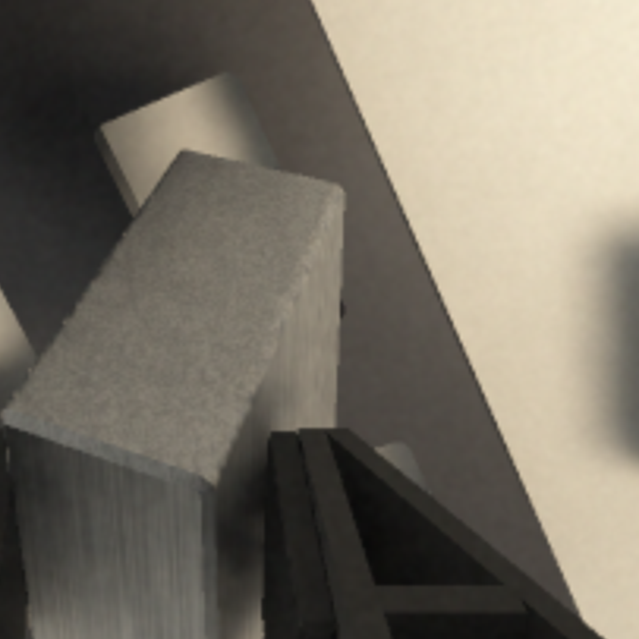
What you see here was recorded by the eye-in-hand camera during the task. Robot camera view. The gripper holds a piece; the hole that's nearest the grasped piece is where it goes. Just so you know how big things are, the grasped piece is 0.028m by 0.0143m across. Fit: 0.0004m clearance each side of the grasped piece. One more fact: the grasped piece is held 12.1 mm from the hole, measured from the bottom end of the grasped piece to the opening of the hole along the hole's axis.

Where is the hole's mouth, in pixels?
(222, 225)
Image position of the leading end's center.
(260, 292)
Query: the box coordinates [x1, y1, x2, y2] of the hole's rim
[89, 68, 349, 372]
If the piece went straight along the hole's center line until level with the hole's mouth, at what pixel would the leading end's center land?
(247, 226)
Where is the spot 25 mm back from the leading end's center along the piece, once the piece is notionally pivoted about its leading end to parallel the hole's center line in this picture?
(301, 499)
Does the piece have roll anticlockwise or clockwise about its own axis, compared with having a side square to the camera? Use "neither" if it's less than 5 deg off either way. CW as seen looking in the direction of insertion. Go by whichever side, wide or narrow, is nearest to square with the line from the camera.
anticlockwise
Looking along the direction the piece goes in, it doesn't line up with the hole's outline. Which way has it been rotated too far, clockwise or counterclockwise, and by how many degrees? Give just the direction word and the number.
clockwise 25
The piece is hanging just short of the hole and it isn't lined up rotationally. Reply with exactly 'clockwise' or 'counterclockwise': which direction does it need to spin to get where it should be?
counterclockwise
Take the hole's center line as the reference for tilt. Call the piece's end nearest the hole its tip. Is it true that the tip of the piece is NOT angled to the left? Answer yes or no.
yes
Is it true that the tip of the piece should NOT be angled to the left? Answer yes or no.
no
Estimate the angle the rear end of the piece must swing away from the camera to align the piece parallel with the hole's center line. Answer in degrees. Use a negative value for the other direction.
-9
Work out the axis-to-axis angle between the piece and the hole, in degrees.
27 deg
